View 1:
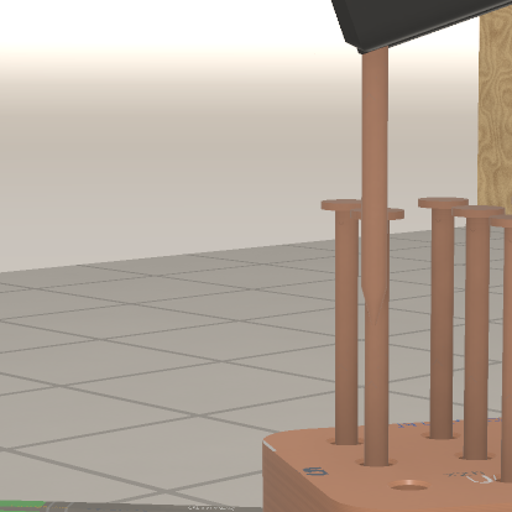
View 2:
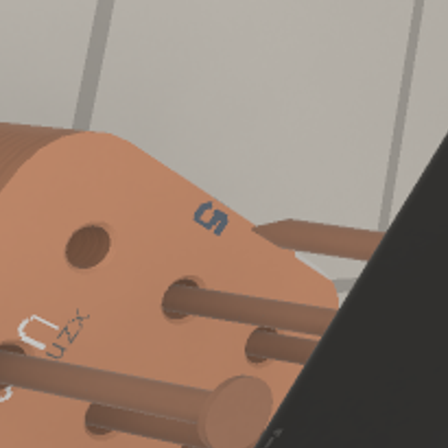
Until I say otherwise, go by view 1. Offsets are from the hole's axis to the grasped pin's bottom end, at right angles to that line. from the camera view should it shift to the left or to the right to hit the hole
to the right
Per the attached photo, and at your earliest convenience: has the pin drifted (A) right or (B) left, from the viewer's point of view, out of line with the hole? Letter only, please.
B
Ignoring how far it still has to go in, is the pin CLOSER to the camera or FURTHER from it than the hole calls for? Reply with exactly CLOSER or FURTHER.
CLOSER
